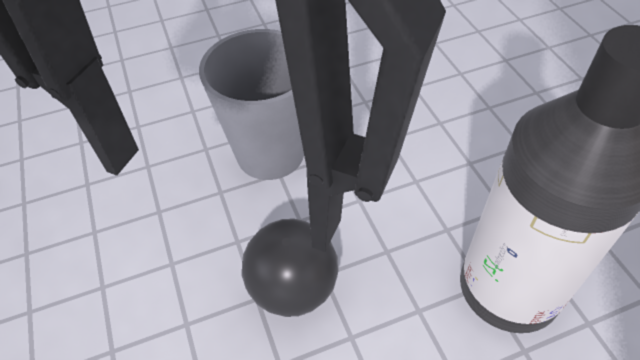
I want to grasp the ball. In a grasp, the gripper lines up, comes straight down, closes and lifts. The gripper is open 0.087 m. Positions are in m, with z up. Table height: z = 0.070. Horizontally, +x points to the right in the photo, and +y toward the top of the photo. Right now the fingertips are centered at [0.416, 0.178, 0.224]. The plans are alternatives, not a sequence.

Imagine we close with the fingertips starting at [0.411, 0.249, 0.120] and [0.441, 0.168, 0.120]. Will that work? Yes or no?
No

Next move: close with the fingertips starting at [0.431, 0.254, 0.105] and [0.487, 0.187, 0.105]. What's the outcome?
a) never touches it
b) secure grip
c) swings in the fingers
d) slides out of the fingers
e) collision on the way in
d

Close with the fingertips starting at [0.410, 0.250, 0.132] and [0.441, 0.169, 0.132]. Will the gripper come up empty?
Yes.

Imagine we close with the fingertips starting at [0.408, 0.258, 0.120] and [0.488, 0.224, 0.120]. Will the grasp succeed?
No

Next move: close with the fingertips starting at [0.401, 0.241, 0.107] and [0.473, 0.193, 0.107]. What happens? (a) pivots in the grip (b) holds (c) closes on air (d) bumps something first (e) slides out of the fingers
b

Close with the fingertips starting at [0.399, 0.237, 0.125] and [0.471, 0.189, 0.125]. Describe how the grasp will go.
It slips out of the fingers as they lift.

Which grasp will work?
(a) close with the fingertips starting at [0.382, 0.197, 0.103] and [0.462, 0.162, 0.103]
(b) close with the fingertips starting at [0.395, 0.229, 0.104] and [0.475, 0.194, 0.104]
(b)

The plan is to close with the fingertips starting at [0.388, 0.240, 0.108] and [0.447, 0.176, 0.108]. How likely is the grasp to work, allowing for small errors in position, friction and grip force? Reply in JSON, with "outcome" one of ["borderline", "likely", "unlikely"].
{"outcome": "borderline"}

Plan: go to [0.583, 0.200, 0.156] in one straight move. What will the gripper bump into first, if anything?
The bottle
